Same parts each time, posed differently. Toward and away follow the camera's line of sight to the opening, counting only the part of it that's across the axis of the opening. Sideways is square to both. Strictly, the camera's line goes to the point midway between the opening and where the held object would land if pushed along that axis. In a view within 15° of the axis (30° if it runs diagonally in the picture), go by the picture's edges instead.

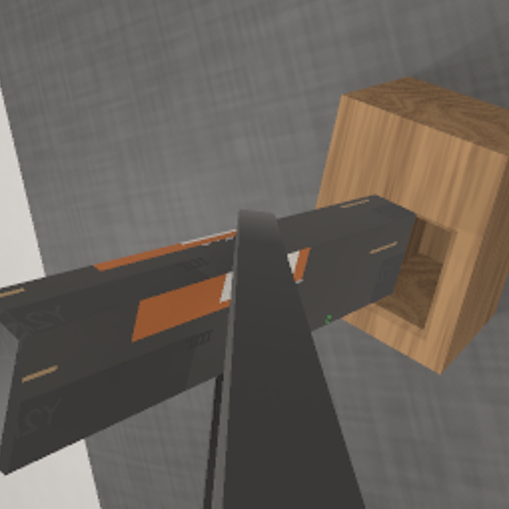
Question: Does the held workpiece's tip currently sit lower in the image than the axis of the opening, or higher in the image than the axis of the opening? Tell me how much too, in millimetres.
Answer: 5.8 mm higher
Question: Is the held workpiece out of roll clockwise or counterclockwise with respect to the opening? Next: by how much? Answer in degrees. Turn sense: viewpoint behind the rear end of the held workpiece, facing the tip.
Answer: 1 degree counterclockwise
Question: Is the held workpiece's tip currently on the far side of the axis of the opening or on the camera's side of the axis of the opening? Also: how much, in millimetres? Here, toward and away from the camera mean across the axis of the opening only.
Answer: 8.7 mm to the camera's side
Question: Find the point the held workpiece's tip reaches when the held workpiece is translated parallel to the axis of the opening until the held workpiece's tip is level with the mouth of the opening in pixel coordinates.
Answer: (412,225)

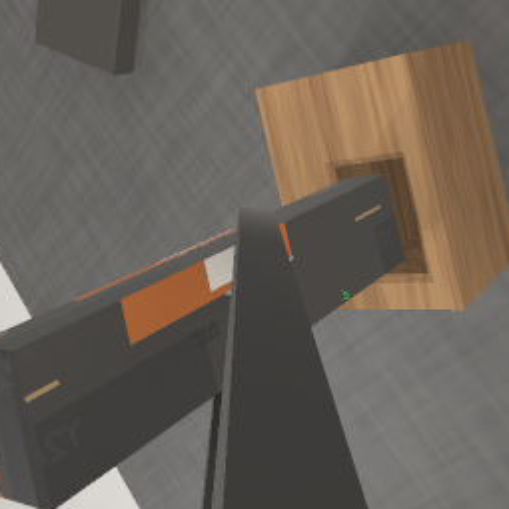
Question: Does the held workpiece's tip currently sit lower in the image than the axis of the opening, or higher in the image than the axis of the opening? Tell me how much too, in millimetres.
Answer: 0.5 mm higher
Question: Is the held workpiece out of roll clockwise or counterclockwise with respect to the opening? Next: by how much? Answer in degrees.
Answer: 0 degrees
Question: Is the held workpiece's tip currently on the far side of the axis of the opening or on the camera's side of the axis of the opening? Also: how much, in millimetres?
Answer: 2.9 mm to the camera's side
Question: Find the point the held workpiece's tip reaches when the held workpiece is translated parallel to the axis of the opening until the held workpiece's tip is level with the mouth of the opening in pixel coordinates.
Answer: (385,211)

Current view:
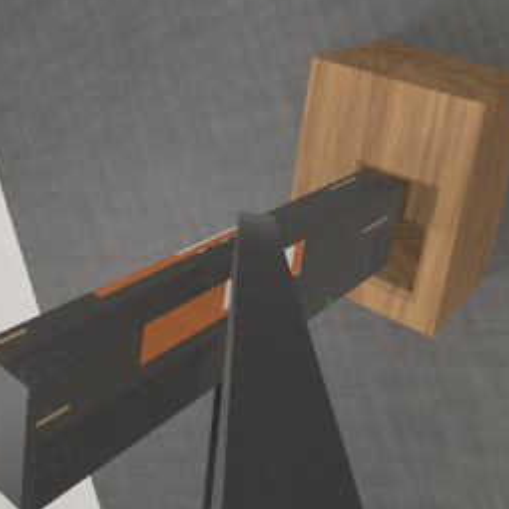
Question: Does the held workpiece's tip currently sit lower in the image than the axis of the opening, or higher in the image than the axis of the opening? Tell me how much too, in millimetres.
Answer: 3.4 mm higher
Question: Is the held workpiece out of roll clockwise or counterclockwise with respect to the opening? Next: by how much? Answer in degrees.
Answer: 0 degrees
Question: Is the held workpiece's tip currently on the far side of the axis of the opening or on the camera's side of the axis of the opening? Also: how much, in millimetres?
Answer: 4.7 mm to the camera's side
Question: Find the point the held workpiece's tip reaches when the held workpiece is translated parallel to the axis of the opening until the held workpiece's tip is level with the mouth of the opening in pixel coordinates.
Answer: (390,206)

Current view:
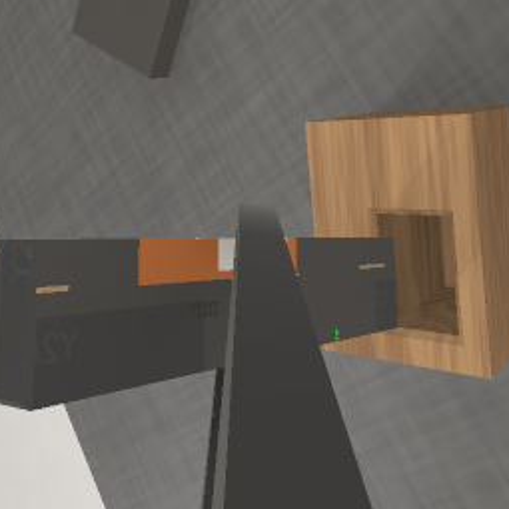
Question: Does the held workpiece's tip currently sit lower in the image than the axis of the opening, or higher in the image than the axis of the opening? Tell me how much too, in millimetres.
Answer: 2.4 mm higher
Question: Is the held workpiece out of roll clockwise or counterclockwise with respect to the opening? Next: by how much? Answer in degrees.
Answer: 3 degrees counterclockwise
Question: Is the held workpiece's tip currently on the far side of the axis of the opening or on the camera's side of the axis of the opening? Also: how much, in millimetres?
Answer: 4.1 mm to the far side
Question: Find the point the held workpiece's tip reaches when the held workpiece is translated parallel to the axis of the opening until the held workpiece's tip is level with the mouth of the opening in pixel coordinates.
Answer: (392,272)

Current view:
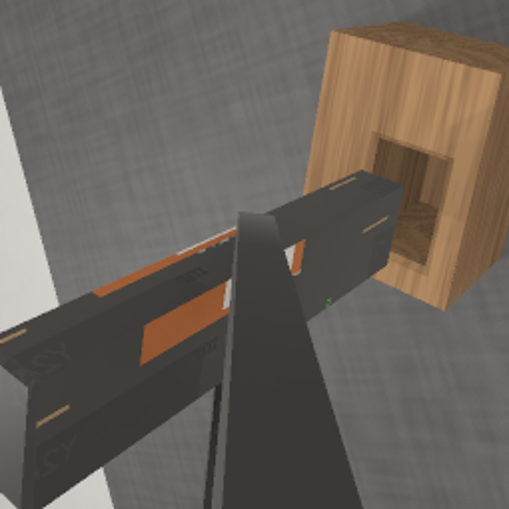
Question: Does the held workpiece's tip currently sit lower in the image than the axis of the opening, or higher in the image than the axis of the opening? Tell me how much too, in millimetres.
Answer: 0.0 mm
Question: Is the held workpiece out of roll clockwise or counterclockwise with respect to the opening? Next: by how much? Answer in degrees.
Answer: 0 degrees
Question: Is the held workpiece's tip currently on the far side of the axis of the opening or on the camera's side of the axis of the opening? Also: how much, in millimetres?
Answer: 0.0 mm
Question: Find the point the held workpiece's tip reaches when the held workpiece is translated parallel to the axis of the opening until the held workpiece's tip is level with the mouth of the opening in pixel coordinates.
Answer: (399,203)

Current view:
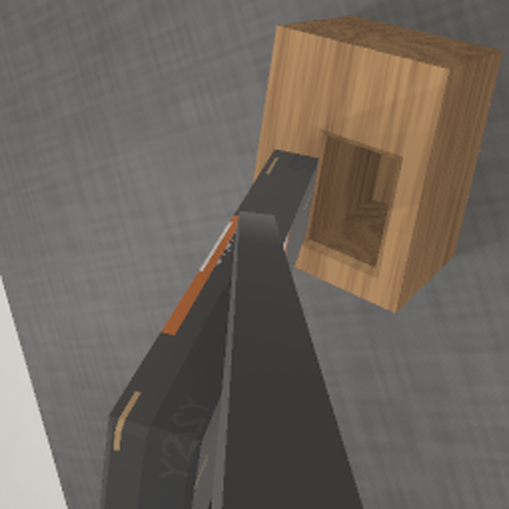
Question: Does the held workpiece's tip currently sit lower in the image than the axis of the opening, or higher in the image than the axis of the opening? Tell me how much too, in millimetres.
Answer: 7.8 mm higher
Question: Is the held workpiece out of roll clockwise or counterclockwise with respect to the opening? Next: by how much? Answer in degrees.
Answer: 0 degrees
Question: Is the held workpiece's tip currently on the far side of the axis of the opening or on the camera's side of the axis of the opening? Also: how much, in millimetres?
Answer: 8.9 mm to the far side
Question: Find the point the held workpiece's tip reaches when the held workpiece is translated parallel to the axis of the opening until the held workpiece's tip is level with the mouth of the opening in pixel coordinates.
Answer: (299,186)

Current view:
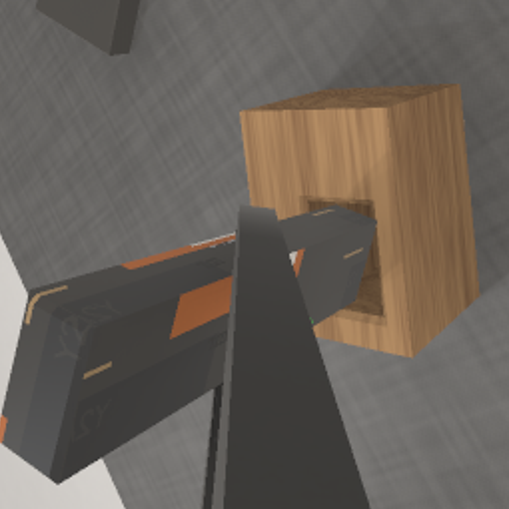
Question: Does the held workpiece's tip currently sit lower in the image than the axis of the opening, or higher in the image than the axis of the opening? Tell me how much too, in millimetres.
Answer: 0.7 mm higher
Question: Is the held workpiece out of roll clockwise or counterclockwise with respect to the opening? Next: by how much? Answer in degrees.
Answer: 18 degrees clockwise
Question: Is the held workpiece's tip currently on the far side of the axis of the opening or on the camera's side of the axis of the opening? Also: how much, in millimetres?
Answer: 4.3 mm to the camera's side
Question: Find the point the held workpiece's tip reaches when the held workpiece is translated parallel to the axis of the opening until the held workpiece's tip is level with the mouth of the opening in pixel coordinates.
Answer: (353,247)

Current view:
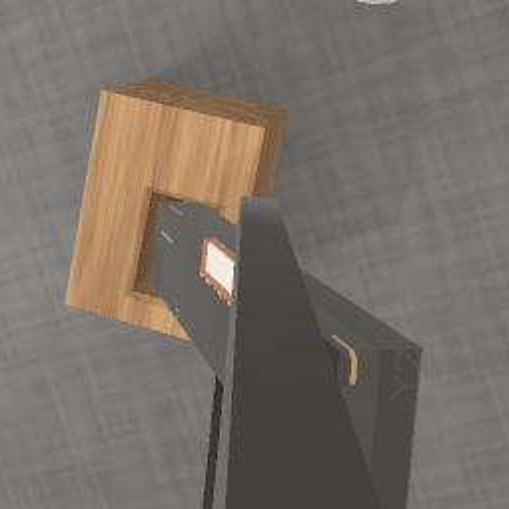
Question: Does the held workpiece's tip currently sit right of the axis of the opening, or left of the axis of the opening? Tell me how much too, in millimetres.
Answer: 3.0 mm right
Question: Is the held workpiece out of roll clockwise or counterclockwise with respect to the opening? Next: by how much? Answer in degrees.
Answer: 6 degrees counterclockwise
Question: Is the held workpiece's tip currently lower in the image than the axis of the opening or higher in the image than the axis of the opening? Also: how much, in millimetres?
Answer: 5.1 mm higher
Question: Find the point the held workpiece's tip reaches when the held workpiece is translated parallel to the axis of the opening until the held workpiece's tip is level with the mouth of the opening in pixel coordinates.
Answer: (186,231)
